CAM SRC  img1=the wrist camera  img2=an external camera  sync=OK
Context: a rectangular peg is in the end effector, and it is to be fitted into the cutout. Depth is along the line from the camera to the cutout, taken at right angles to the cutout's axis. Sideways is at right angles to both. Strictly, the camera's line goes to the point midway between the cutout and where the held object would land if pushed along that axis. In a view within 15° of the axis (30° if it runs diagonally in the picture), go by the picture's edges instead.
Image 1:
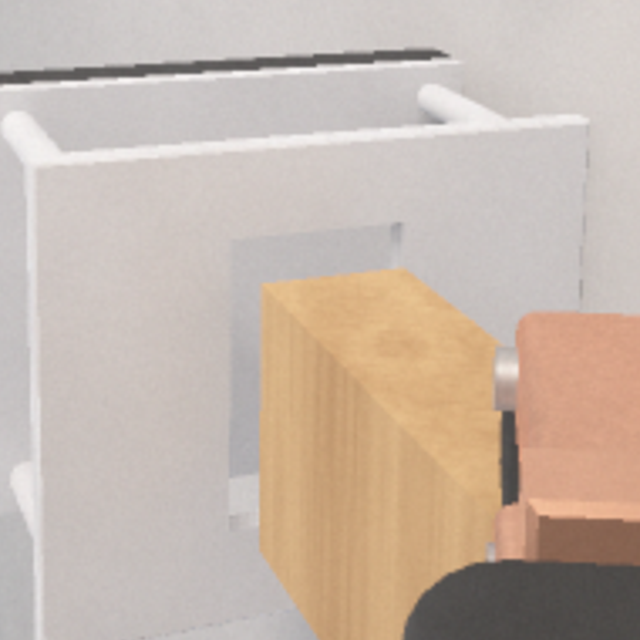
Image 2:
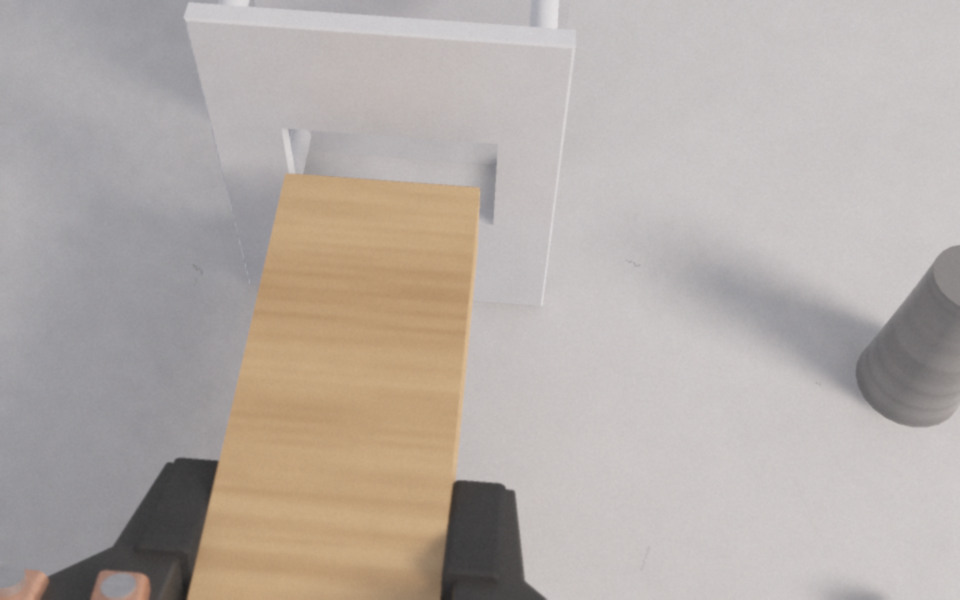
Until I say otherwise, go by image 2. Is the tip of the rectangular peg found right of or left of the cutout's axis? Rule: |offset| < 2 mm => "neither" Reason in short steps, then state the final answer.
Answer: Tip at (385, 209), cutout at (391, 178)
Gap along the axis ≈ 9.2 mm
Pushed straight in, it lands at (391, 172)
Its miss has a component of 1.6 px left
Scale that way ≈ 5.16 px/mm
Offset = 1.6 / 5.16 = 0.3 mm
So: neither

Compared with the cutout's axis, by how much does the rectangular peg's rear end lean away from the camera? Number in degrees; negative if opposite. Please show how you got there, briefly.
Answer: If it were straight, the rectangular peg would be seen about 51° from end-on
It's seen about 51° from end-on
Its rear end leans 51 - 51 = 0°
So: 0

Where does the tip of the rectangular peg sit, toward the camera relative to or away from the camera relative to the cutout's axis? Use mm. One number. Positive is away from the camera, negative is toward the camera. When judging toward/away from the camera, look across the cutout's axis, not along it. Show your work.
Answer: Image 2: tip at (385, 209), cutout at (391, 178)
Image 1: tip at (328, 405), cutout at (316, 376)
Let g be the gap along the axis, d the offset away from image 2's camera, and s the offset to the right in image 2
s ≈ -0.3 mm
In image 2 it looks 5.9 mm out along the axis: 0.76 g + 0.65 d = 5.9
In image 1 it looks -1.4 mm across the axis (right is positive): 0.67 d + 0.75 s = -1.4
Solving: g = 9.3 mm, d = -1.8 mm
So: -1.8
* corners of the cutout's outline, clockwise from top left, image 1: (230, 239), (403, 222), (395, 502), (229, 531)
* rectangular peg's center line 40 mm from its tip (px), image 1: (463, 553)
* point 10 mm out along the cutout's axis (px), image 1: (343, 405)
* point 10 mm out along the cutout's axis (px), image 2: (385, 218)
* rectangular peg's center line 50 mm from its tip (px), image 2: (348, 444)
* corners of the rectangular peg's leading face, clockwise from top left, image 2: (293, 173), (474, 186), (472, 242), (302, 229)
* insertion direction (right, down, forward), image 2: [0.07, -0.82, 0.57]
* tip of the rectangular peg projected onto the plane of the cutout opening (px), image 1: (303, 378)
